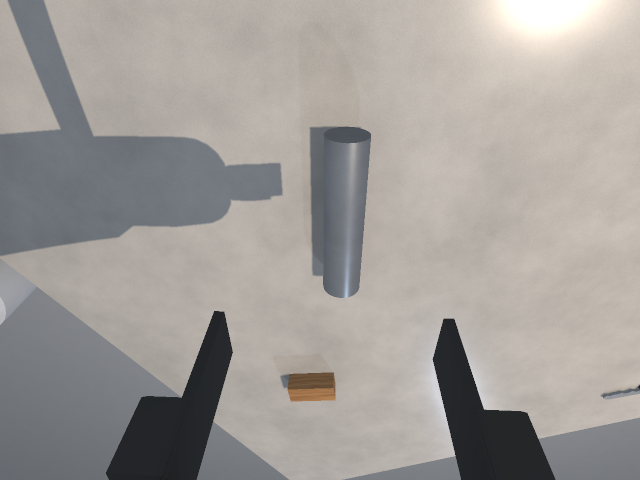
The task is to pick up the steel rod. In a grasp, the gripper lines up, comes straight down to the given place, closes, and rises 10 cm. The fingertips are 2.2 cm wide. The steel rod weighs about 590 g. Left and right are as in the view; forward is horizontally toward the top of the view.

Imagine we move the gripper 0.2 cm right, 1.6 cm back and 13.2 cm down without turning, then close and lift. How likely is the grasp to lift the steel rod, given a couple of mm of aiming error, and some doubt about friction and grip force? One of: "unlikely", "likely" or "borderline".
likely

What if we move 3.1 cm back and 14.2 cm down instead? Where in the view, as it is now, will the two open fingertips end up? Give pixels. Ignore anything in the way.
(282, 207) and (388, 210)

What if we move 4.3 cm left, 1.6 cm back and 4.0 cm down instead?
(166, 286) and (323, 290)

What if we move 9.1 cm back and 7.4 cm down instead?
(274, 337) and (389, 341)

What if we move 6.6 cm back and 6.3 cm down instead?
(269, 324) and (395, 328)

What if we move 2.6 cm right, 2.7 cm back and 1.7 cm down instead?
(304, 344) and (477, 350)

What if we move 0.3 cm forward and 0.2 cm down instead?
(229, 321) and (437, 328)

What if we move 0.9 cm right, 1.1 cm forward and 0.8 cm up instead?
(244, 327) and (474, 335)
